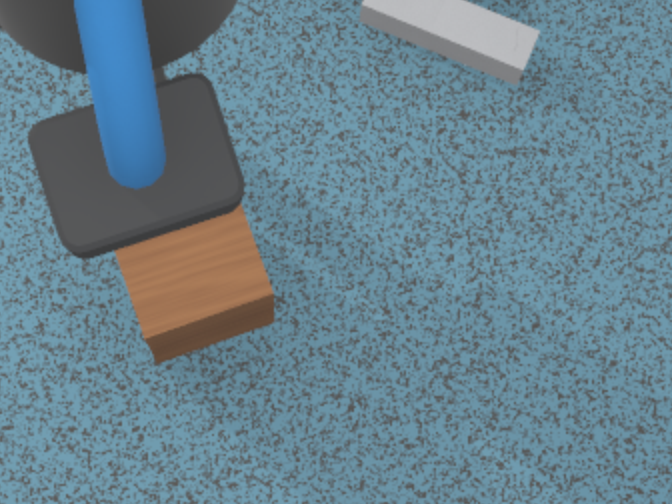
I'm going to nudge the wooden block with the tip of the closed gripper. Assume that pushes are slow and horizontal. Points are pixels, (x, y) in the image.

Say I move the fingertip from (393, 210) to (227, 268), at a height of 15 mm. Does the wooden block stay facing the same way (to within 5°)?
Yes
